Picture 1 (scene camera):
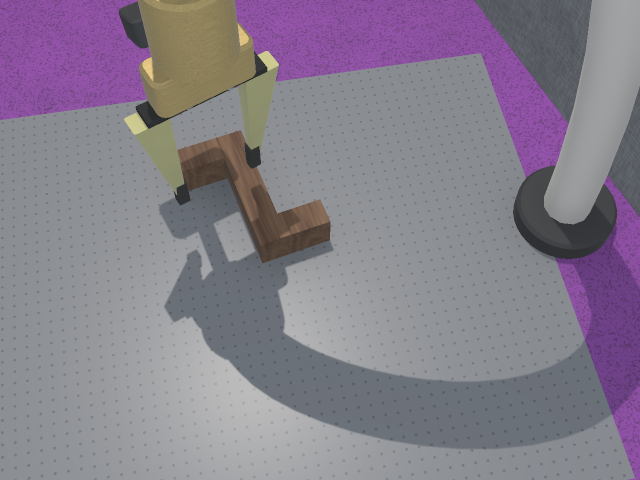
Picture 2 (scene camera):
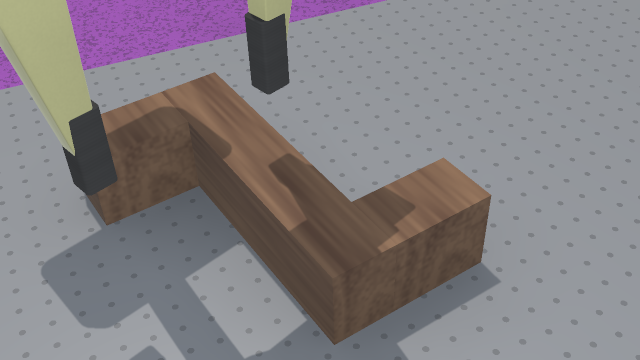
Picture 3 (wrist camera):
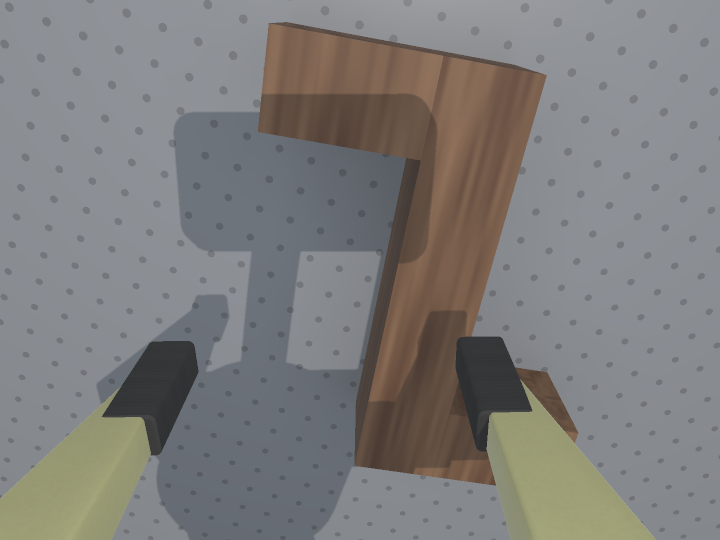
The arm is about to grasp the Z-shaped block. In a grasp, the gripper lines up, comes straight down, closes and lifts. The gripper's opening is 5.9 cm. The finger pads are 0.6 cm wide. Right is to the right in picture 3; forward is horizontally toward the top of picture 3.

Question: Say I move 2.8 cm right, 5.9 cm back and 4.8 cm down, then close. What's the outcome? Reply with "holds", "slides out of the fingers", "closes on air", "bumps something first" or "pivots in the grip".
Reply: bumps something first

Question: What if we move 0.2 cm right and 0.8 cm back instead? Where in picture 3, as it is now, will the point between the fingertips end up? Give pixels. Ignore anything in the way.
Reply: (333, 383)

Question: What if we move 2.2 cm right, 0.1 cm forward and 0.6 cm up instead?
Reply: (426, 364)

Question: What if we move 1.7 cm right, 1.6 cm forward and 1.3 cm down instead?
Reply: (400, 269)

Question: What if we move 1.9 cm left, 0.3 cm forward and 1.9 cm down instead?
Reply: (257, 303)

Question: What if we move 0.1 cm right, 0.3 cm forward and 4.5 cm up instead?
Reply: (316, 495)
